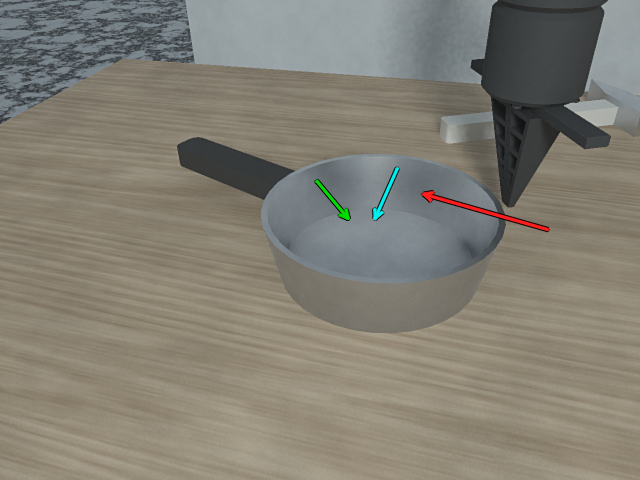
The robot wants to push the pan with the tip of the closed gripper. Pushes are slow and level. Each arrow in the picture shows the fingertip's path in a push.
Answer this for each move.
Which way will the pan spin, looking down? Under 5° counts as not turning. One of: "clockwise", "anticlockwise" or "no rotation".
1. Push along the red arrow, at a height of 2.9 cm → anticlockwise
